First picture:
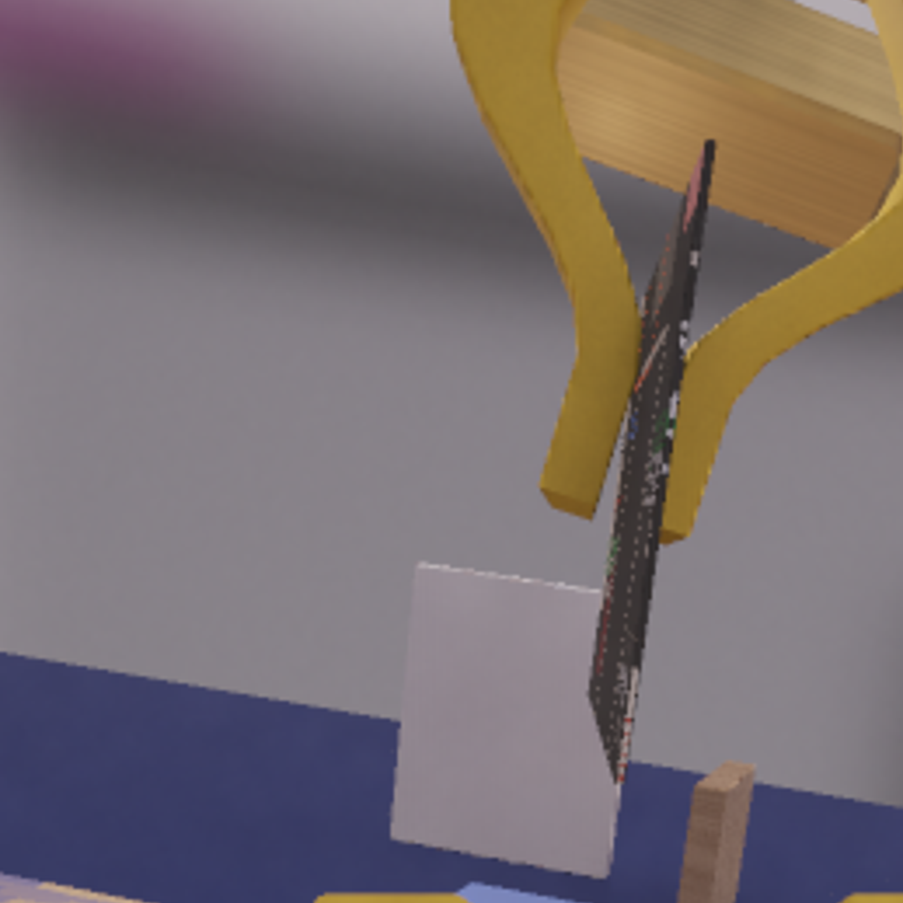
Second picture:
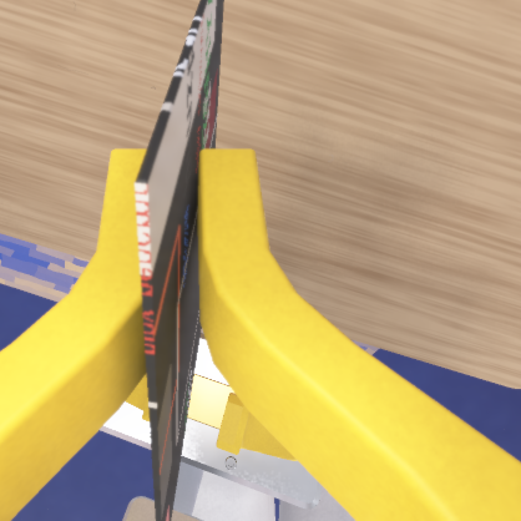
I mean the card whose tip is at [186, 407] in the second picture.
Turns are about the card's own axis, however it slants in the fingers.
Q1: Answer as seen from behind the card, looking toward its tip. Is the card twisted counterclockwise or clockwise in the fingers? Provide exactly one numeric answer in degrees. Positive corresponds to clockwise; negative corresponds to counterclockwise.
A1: 9.5
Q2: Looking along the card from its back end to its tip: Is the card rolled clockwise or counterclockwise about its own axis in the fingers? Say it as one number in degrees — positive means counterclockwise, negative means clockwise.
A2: -9.5
